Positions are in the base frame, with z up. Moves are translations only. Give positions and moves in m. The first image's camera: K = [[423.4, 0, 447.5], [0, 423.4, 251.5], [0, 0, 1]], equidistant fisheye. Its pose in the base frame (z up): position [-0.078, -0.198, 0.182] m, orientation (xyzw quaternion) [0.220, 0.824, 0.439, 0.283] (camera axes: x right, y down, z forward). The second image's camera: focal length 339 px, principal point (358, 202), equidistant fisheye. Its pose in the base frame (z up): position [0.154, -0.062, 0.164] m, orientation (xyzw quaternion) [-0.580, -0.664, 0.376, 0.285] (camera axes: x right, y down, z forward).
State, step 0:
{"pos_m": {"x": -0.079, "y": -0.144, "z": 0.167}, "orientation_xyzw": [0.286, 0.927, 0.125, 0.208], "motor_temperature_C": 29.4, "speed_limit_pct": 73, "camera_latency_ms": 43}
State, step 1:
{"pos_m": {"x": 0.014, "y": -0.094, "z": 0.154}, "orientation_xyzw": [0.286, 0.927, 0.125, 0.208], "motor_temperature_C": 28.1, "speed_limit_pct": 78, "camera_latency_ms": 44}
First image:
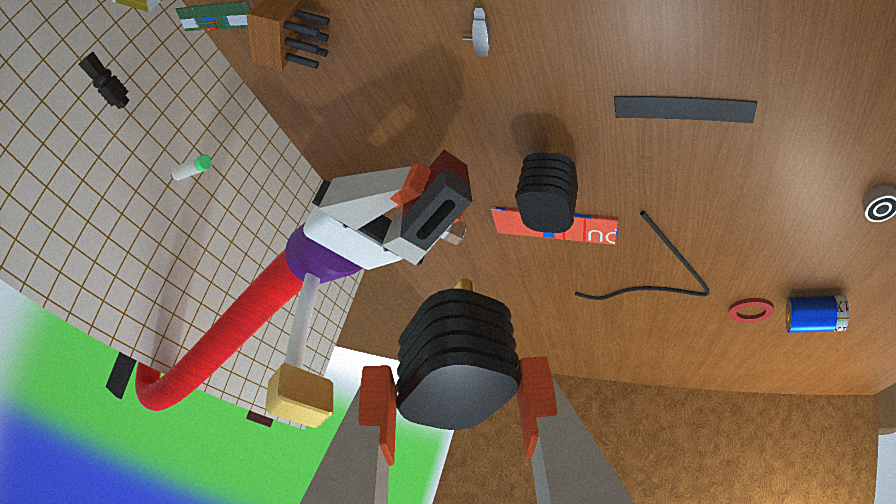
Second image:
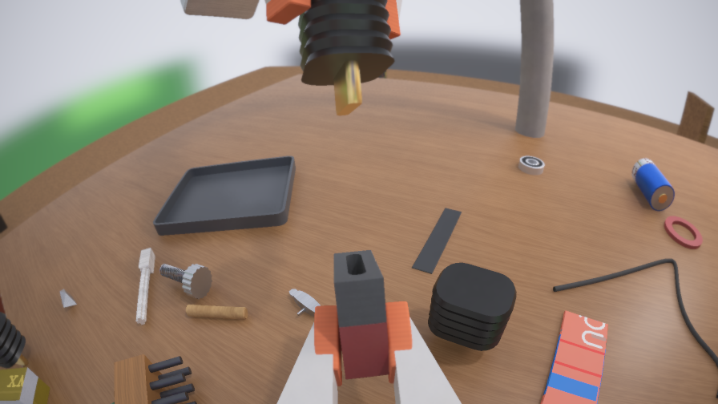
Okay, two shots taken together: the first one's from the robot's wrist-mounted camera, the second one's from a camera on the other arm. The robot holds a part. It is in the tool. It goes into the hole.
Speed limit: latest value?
78%
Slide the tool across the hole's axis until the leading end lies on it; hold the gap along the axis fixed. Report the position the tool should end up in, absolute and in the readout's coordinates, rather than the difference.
{"x": 0.020, "y": -0.095, "z": 0.157}
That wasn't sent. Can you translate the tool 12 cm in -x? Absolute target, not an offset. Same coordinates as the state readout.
{"x": -0.106, "y": -0.094, "z": 0.154}
